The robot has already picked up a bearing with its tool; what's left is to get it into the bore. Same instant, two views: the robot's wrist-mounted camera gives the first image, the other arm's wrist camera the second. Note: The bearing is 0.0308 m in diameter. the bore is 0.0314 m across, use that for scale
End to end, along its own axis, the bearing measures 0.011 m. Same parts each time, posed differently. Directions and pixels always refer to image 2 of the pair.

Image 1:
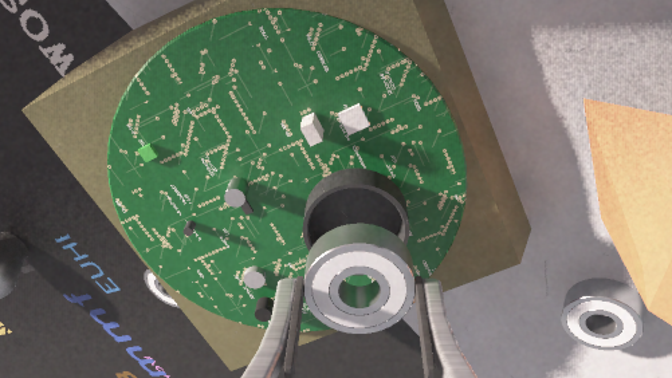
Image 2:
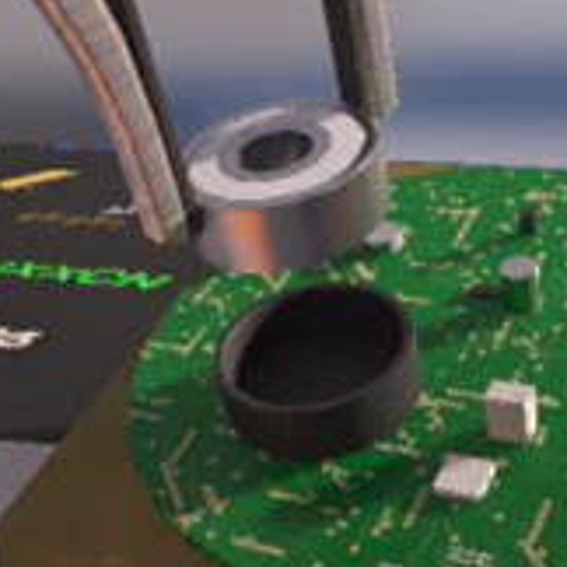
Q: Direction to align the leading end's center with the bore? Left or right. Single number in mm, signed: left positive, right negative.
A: 1
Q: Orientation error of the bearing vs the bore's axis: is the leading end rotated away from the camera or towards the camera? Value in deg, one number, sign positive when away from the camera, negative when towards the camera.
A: 0
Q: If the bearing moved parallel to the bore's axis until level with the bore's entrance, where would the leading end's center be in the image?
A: x=323, y=356
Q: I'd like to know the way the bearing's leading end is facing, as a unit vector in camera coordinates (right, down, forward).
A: [0.20, 0.71, 0.67]

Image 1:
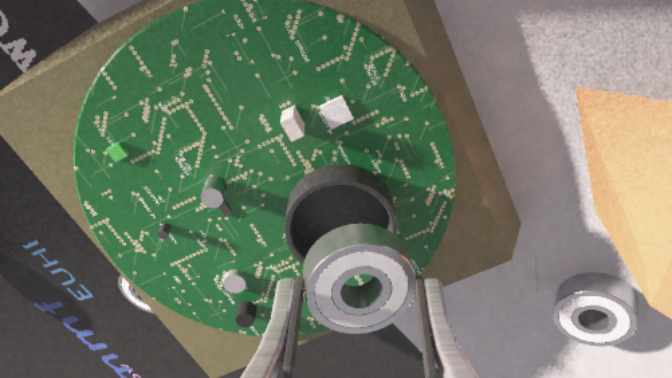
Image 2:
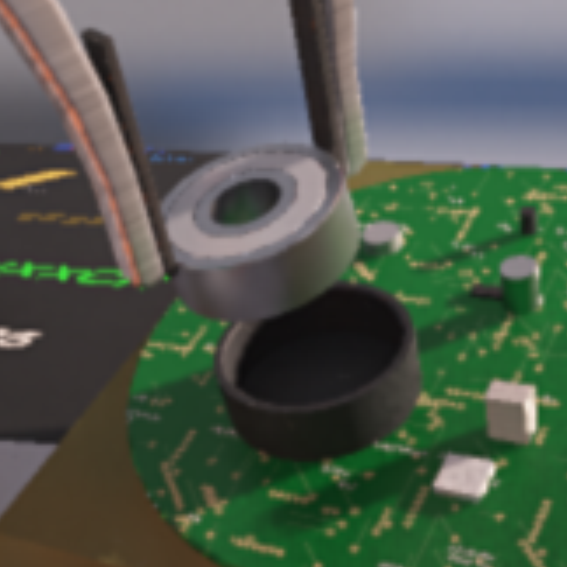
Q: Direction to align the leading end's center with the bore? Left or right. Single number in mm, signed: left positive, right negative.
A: -4
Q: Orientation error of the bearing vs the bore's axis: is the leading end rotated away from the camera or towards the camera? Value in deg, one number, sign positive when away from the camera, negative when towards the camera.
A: 2
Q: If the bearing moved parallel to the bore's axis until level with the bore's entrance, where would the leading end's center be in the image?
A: x=291, y=351
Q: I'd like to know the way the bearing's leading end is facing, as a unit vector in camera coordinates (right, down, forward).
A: [0.29, 0.66, 0.70]

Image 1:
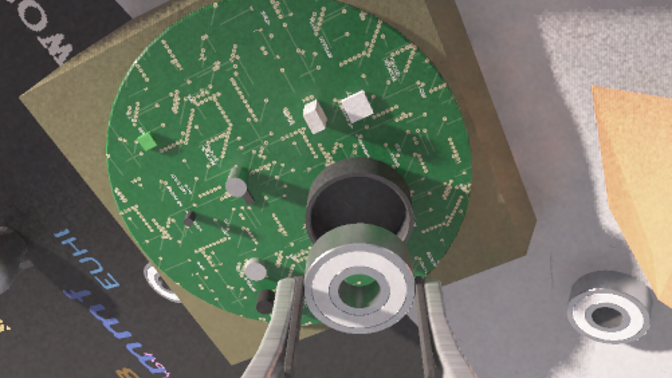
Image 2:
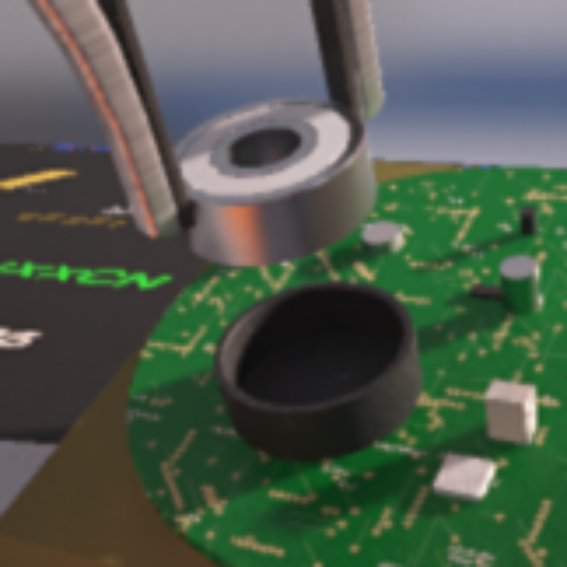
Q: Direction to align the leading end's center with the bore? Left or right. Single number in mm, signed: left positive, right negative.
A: 0
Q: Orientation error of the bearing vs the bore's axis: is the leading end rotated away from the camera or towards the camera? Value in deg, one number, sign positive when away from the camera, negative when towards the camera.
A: 0
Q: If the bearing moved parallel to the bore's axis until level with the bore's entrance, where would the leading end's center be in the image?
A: x=312, y=342
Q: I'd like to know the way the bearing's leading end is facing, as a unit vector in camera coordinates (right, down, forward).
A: [0.20, 0.71, 0.67]

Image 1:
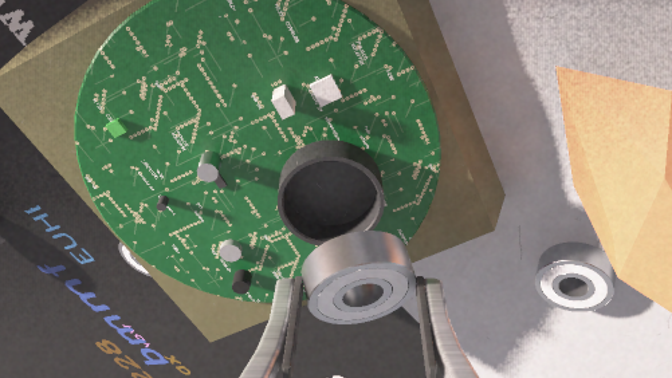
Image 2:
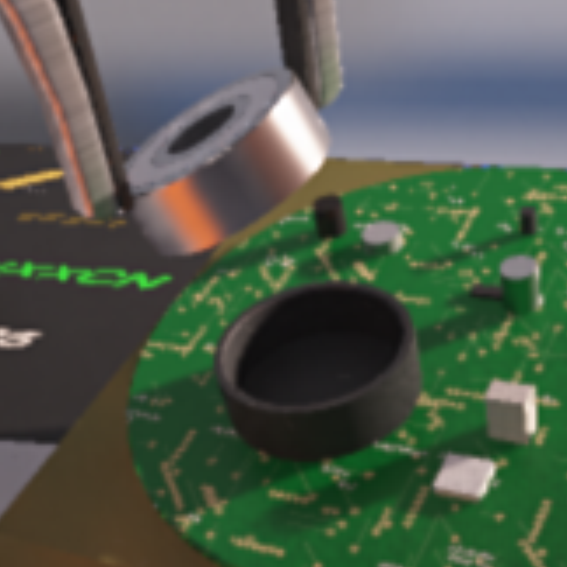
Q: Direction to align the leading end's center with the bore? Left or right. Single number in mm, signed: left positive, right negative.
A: -5
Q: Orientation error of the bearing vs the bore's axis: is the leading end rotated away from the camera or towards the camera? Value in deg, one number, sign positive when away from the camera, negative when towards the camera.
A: -10
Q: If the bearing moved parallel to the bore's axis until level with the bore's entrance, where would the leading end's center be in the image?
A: x=287, y=365
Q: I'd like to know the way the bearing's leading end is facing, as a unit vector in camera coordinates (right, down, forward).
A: [0.51, 0.70, 0.50]

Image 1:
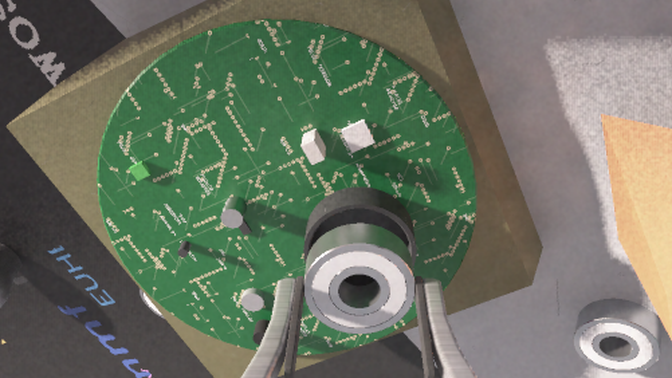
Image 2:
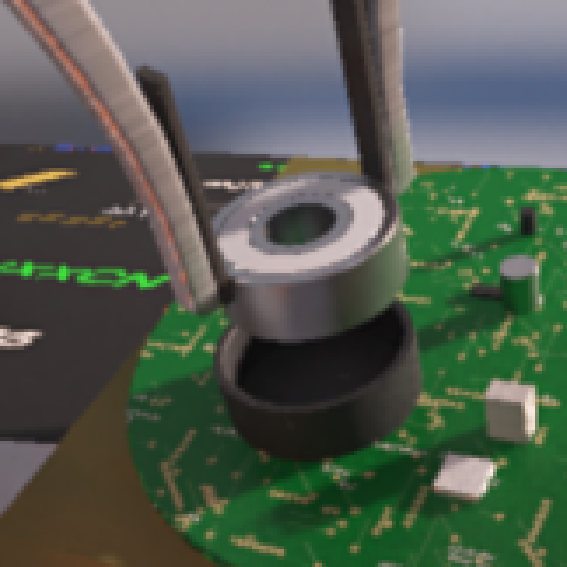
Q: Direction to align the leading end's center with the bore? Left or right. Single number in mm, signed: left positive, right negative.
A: 3
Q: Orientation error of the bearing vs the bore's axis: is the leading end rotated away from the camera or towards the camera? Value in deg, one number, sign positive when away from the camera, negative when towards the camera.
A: 0
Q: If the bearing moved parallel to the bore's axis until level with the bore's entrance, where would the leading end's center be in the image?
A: x=329, y=352
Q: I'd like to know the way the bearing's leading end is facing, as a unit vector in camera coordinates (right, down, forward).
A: [0.20, 0.71, 0.67]

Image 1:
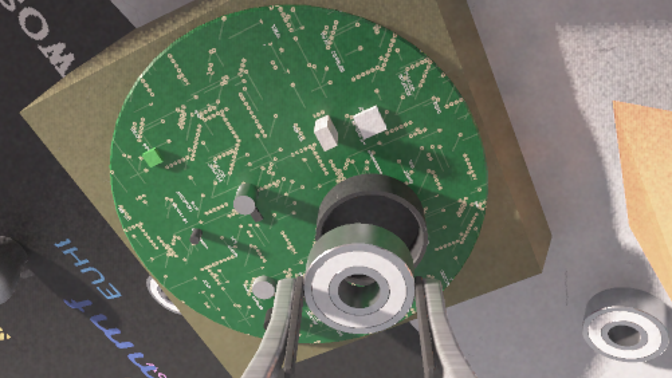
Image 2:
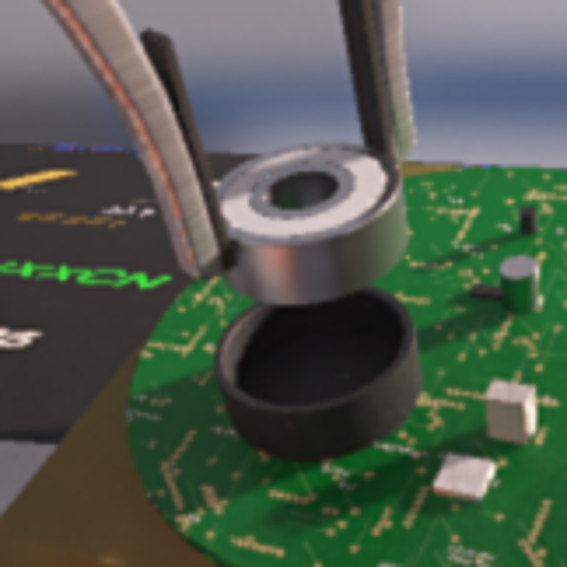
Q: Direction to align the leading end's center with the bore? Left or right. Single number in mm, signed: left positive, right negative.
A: 4
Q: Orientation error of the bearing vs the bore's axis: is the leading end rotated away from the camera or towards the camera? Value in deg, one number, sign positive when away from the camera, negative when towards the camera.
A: -1
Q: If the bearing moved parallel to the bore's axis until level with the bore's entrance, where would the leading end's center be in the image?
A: x=333, y=335
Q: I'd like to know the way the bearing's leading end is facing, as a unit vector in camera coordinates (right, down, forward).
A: [0.18, 0.73, 0.66]
